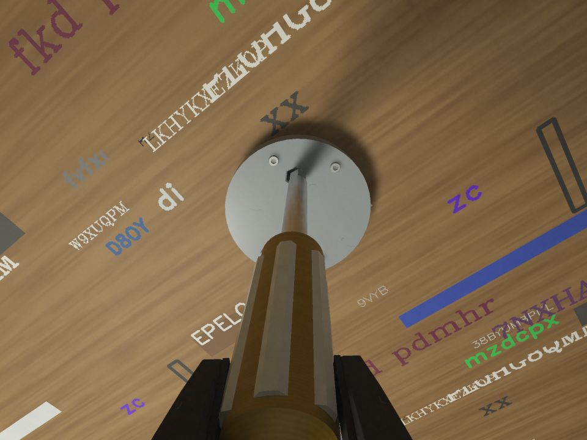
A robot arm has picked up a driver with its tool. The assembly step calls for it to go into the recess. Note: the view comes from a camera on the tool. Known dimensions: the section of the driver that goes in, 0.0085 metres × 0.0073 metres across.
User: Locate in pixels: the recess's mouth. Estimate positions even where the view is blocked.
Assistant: (294, 176)
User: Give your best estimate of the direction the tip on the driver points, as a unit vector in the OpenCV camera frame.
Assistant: [0.03, -0.44, 0.90]
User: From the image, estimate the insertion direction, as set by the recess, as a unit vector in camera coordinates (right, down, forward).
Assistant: [-0.03, -0.41, 0.91]
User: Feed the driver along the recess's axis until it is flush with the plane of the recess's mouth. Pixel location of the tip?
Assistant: (298, 175)
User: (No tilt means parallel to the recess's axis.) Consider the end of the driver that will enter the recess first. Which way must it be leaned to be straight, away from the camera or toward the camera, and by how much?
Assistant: Away from the camera, 2°
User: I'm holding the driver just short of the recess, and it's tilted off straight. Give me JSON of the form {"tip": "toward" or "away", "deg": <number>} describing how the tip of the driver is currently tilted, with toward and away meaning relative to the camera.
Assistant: {"tip": "toward", "deg": 2}
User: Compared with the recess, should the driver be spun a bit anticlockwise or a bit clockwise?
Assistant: clockwise
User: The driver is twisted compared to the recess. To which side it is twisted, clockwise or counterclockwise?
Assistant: Counterclockwise
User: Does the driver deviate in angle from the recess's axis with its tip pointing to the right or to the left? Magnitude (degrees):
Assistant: Right, 4°
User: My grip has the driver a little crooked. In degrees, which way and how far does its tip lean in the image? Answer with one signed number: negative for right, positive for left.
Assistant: -4°
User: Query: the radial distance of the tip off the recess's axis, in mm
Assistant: 1.6 mm
